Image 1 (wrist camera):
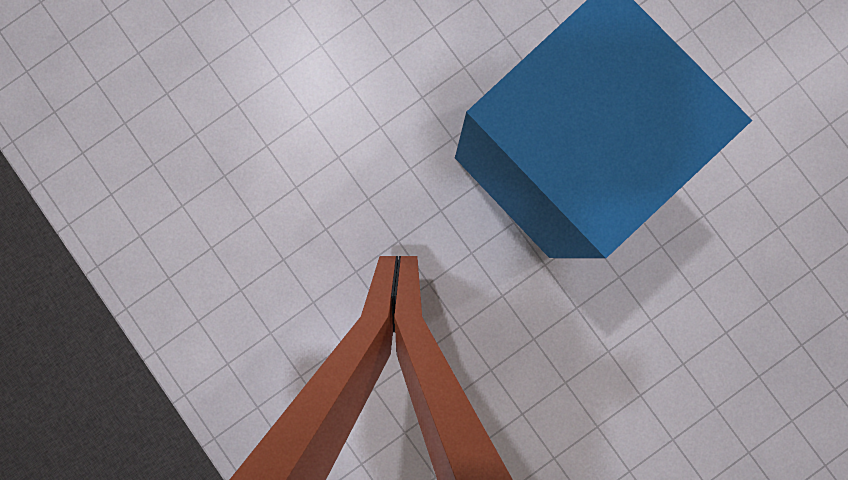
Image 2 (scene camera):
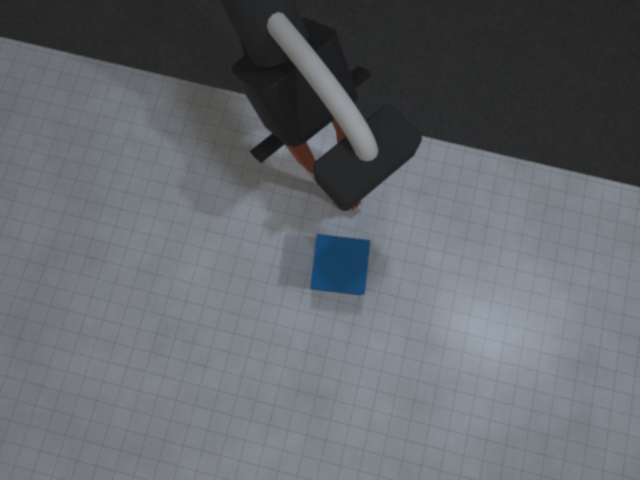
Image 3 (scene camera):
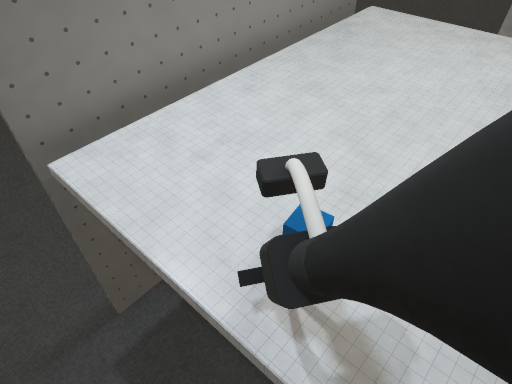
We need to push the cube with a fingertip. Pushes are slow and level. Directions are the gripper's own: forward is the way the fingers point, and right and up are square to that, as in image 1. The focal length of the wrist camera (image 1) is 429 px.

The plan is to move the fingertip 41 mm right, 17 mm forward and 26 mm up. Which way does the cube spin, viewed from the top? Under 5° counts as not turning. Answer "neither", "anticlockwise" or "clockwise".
neither

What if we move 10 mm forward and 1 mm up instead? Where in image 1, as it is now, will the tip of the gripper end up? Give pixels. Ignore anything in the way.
(400, 254)
